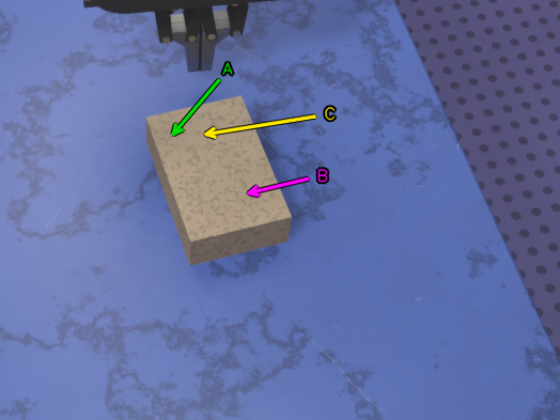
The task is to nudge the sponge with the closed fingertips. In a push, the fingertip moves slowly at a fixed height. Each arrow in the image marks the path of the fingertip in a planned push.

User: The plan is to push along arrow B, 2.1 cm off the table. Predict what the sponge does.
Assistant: It slides, and turns clockwise by about 20° (seen from above).
